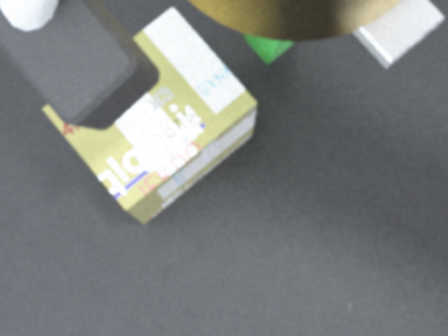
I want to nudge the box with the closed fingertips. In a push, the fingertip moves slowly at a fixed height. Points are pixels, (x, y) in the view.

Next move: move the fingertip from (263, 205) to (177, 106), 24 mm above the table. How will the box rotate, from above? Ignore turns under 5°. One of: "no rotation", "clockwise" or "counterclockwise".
counterclockwise
